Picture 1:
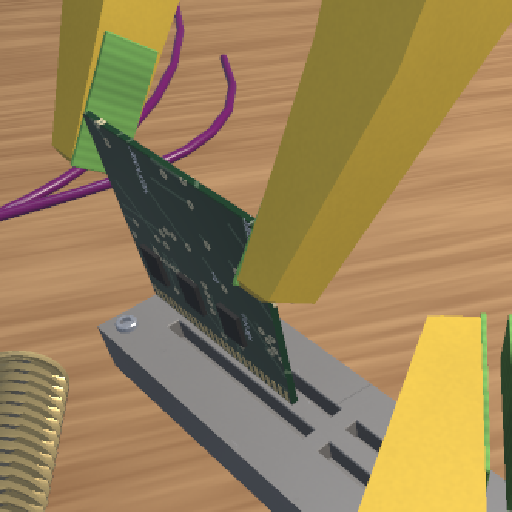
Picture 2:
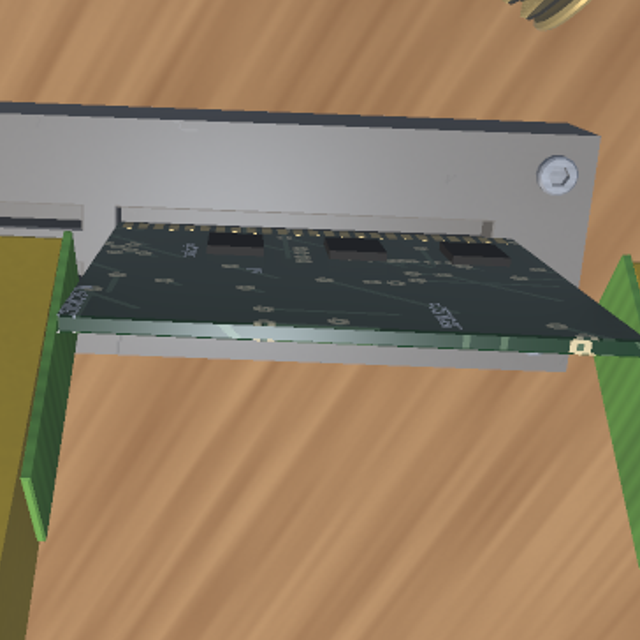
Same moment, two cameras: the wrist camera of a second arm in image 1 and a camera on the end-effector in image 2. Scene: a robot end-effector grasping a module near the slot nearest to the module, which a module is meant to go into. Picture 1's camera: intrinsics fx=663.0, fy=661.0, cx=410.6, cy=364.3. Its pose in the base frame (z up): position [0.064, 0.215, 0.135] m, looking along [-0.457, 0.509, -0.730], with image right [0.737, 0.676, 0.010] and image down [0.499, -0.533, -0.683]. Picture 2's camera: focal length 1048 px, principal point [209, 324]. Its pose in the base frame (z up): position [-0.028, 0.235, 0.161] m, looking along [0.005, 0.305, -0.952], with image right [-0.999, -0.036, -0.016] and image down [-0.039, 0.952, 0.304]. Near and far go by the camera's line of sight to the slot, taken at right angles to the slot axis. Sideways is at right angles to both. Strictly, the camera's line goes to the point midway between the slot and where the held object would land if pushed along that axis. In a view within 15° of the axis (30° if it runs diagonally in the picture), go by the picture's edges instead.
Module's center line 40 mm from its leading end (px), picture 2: [341, 313]
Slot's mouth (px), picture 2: [304, 226]
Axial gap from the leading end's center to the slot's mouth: 11.0 mm
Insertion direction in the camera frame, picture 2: [0.02, -0.30, 0.95]
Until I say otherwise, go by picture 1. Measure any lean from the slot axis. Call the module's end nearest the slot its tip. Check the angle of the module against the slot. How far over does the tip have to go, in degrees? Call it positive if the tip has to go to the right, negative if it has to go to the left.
-2°
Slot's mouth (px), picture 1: [235, 374]
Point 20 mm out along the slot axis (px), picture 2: [315, 261]
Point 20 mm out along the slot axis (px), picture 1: [219, 313]
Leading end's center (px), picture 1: [221, 344]
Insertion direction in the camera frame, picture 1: [-0.01, 0.68, 0.73]
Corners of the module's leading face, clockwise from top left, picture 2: [123, 222], [506, 238], [505, 250], [123, 234]
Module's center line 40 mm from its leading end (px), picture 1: [173, 198]
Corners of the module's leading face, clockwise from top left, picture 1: [157, 295], [162, 292], [296, 399], [290, 404]
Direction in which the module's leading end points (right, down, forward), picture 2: [0.03, -0.26, 0.96]
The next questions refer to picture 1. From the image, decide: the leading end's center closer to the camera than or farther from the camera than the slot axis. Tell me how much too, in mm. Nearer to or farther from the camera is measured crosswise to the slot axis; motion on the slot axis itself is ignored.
Closer, 0.1 mm
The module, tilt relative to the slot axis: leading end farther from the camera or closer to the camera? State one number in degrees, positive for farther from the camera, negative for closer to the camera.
2
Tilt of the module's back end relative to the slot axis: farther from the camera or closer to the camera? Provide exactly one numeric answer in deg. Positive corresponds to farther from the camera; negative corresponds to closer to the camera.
-2
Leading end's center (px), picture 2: [314, 236]
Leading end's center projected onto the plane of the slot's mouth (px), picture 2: [307, 218]
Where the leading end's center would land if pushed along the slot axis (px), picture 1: [230, 375]
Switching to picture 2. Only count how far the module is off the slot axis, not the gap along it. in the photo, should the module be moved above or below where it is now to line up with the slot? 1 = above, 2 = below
2
